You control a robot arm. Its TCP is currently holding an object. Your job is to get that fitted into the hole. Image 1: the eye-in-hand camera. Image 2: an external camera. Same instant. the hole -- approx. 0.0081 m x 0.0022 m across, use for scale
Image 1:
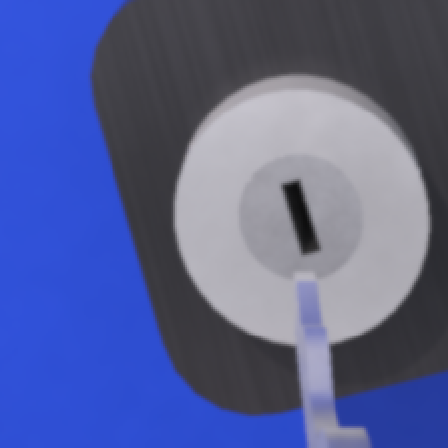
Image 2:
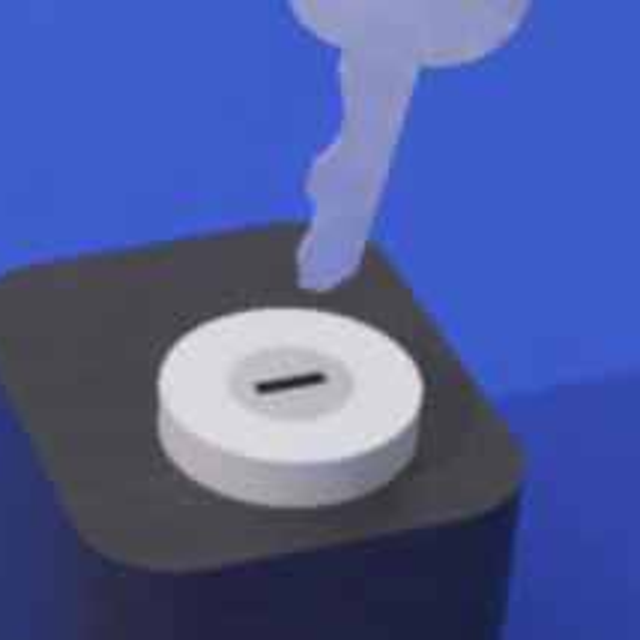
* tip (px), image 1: [303, 282]
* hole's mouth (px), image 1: [300, 217]
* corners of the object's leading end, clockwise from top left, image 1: [293, 271], [313, 271], [313, 292], [293, 292]
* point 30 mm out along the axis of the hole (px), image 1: [298, 360]
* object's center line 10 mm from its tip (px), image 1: [313, 355]
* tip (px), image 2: [311, 285]
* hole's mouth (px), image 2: [290, 383]
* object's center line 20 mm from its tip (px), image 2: [364, 110]
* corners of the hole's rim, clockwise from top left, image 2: [251, 384], [322, 371], [329, 382], [259, 395]
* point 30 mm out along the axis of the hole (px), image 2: [306, 135]
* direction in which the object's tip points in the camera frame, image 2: [-0.23, 0.77, 0.60]
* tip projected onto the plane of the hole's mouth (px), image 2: [305, 381]
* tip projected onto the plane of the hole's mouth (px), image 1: [303, 232]

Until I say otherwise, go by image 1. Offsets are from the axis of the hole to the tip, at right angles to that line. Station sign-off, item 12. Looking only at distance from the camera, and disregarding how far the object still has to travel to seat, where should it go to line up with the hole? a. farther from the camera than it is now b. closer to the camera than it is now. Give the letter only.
b

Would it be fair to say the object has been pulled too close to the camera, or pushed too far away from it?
pushed

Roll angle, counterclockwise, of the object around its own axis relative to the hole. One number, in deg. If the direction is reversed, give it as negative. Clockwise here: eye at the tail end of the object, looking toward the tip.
-17

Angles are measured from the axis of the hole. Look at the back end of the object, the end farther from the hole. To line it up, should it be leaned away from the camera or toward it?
Toward it

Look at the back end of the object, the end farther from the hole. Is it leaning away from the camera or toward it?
Away

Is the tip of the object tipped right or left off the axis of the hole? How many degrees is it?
6° left

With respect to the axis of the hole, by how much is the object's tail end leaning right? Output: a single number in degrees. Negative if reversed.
6

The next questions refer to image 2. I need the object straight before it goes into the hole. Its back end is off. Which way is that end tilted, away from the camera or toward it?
Away from the camera.
